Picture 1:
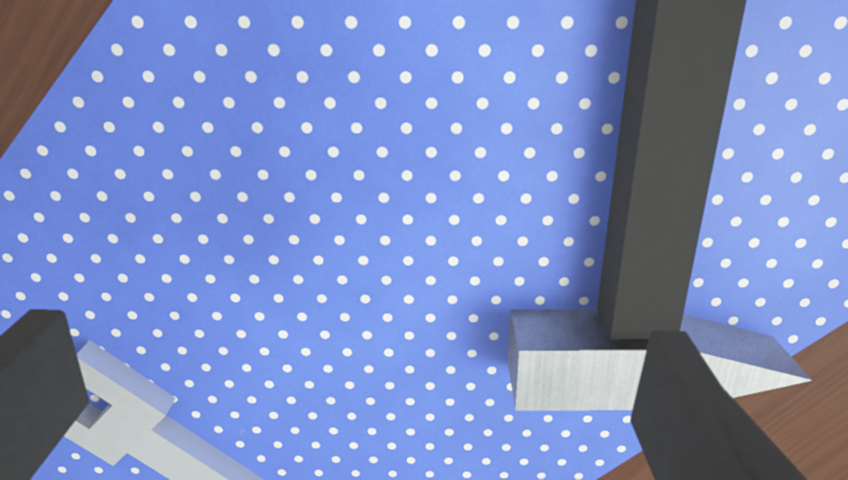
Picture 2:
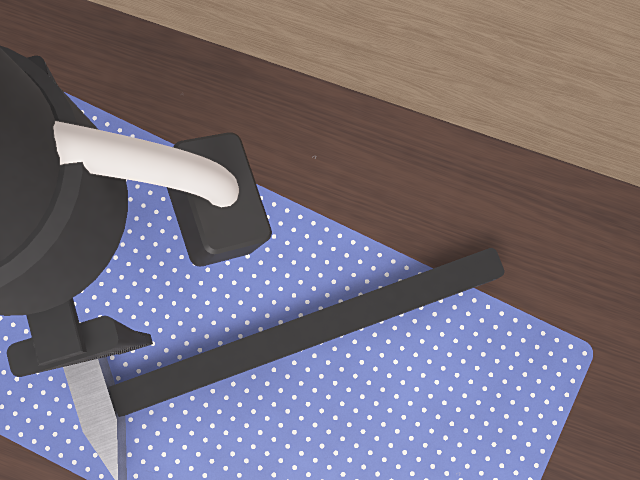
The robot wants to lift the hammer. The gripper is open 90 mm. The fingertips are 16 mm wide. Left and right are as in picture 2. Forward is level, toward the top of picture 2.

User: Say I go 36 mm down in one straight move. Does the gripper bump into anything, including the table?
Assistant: No.
